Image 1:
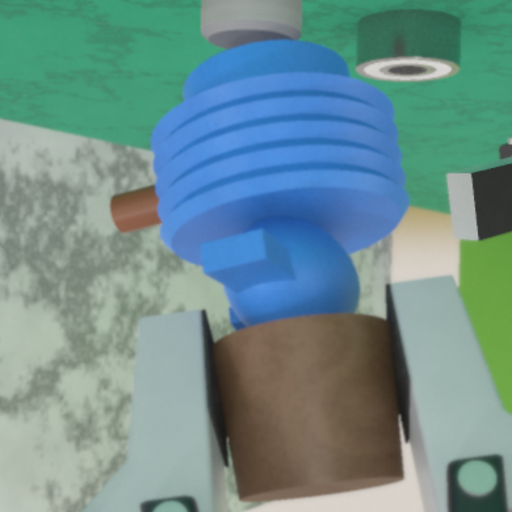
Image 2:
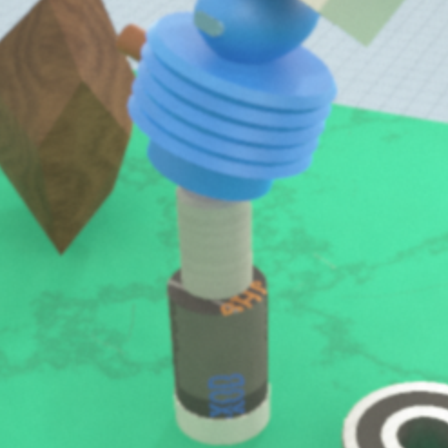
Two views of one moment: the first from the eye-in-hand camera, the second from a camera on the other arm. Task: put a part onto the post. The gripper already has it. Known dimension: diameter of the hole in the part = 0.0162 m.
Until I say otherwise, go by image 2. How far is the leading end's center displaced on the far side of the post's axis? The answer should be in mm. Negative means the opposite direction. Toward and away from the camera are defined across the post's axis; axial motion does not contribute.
-3.3
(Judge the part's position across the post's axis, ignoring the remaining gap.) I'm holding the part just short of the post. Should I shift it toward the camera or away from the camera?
I should shift it away from the camera.
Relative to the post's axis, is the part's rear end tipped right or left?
right
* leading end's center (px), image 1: (266, 83)
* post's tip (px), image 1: (250, 41)
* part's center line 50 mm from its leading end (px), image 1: (307, 387)
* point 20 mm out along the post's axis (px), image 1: (248, 167)
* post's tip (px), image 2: (213, 185)
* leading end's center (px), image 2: (209, 167)
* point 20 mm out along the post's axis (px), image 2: (209, 98)
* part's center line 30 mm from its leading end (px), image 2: (252, 30)
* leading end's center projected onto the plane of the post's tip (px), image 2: (210, 193)
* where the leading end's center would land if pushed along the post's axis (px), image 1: (266, 44)
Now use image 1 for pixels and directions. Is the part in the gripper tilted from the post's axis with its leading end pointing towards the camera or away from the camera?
away
